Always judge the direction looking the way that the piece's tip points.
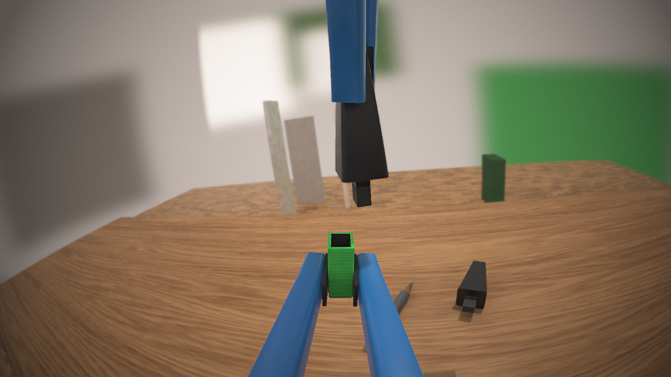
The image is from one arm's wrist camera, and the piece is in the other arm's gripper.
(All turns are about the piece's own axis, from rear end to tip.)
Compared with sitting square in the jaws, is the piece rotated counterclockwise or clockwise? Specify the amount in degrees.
Counterclockwise, 22.5°

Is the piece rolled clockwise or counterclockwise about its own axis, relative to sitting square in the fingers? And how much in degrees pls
Counterclockwise, 22.5°
